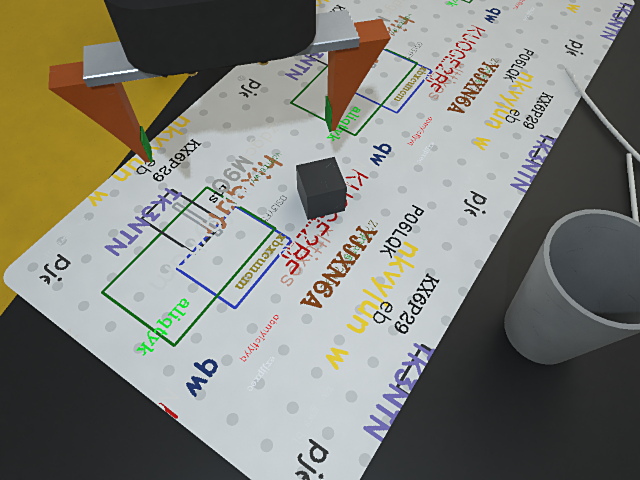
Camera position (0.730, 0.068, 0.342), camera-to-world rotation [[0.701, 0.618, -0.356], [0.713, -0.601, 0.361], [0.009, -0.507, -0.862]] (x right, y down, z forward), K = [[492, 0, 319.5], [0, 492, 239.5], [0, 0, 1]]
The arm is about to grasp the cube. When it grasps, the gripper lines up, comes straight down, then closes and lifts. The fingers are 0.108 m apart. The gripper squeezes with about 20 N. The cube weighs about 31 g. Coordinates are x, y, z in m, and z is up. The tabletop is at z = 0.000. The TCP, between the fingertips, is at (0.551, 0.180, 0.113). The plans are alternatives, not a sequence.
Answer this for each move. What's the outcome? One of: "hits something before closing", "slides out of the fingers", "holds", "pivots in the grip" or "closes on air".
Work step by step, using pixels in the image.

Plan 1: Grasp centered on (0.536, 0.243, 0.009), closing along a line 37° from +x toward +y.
Open fingertips: (241, 167) and (366, 181)
Their height above the table: 0.009 m
Way in: clear.
The fingers overlap it by 0.023 m from their tips.
They meet a corner or a slope.
That's too steep for friction to hold.
Answer: slides out of the fingers

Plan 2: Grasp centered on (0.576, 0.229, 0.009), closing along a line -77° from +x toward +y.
Open fingertips: (287, 260) and (358, 168)
Their height above the table: 0.009 m
Way in: clear.
The fingers overlap it by 0.024 m from their tips.
They meet a corner or a slope.
That's too steep for friction to hold.
Answer: slides out of the fingers

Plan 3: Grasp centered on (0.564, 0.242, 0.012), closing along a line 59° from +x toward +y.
Open fingertips: (261, 204) and (388, 180)
Their height above the table: 0.012 m
Way in: clear.
The fingers overlap it by 0.020 m from their tips.
Width at the pads: 0.032 m
Once gripped, the pads press on it head-on.
Weight: about 31 g
Center of mass: (320, 188), 0.002 m horizontally from the middle of where it's gripped
The pads can hold that.
Answer: holds

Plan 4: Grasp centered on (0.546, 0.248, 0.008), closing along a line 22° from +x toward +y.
Open fingertips: (259, 159) and (375, 199)
Their height above the table: 0.008 m
Way in: clear.
The fingers overlap it by 0.025 m from their tips.
They meet a corner or a slope.
That's too steep for friction to hold.
Answer: slides out of the fingers

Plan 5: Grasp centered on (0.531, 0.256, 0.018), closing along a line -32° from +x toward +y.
Open fingertips: (298, 110) and (324, 207)
Their height above the table: 0.018 m
Way in: clear.
The fingers overlap it by 0.015 m from their tips.
Width at the pads: 0.032 m
Once gripped, the pads press on it head-on.
Weight: about 31 g
Center of mass: (320, 188), 0.001 m horizontally from the middle of where it's gripped
The pads can hold that.
Answer: holds
